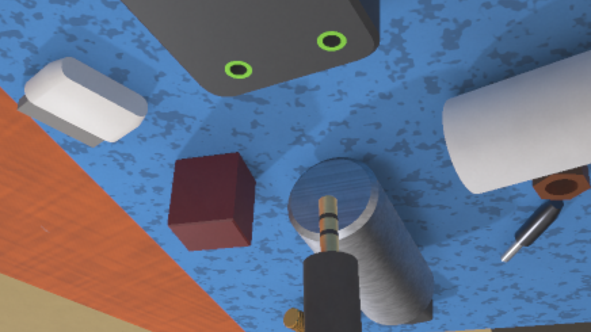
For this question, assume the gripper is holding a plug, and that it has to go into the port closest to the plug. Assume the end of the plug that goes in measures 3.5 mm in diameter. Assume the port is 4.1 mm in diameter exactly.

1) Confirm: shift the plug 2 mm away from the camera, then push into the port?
No. Swing the plug's rear end 3° left, pivoting on its tip. Then make that move, and push it straight in.

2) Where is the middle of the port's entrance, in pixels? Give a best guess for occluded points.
[331, 41]

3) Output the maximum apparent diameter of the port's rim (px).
19 px

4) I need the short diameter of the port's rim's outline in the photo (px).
12 px

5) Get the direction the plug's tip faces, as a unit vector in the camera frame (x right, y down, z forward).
[0.02, -0.87, 0.50]

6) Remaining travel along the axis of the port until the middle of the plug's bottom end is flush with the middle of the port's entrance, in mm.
41 mm

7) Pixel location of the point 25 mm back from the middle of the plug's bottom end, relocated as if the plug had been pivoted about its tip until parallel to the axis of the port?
[324, 319]

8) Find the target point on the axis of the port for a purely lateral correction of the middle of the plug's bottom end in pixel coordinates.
[327, 204]

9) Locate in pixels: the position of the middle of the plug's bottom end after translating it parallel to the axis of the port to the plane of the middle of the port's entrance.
[331, 33]
